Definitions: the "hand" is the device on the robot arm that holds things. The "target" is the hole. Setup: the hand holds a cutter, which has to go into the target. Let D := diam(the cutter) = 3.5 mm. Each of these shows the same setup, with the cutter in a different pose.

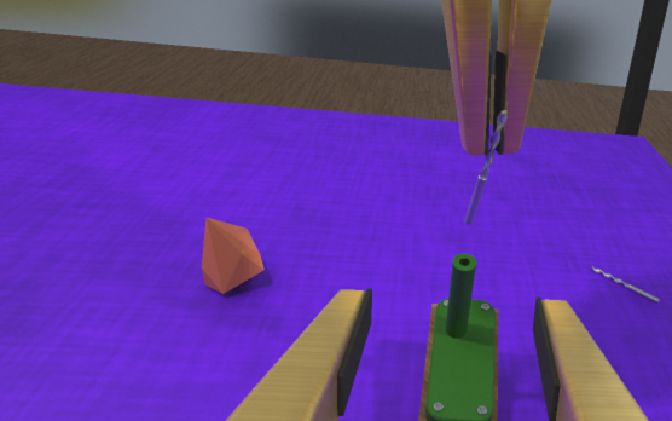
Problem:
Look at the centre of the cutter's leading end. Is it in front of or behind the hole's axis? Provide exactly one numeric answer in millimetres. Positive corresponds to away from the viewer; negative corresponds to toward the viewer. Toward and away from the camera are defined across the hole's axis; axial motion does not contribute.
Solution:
1.6
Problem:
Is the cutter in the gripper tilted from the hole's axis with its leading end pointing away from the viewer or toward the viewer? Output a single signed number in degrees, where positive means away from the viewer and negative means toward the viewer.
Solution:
-3
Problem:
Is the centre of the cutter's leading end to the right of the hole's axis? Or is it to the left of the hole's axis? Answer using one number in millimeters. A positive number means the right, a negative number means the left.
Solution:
-0.6
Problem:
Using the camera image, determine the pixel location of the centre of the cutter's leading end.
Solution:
(468, 222)
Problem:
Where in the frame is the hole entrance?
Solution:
(464, 261)

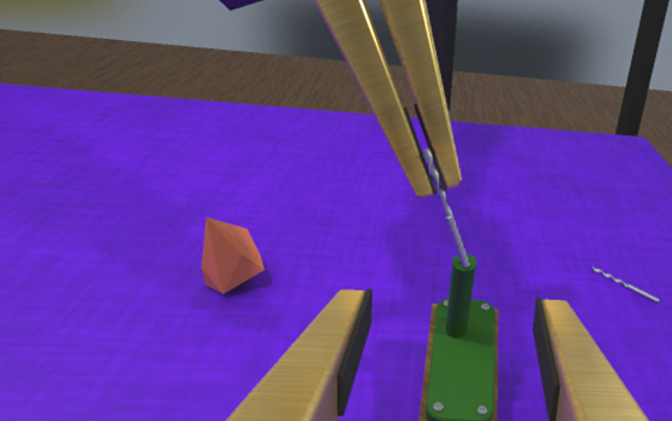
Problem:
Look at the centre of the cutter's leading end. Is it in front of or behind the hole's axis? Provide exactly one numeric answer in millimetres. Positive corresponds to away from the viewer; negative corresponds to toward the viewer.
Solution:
-3.2
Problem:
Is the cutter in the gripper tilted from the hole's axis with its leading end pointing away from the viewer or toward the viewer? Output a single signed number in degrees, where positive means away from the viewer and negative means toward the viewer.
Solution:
-19
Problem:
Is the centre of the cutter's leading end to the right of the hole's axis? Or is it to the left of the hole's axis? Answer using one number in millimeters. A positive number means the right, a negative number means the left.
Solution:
1.0
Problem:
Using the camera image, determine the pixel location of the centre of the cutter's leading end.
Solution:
(466, 266)
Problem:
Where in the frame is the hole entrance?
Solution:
(464, 261)
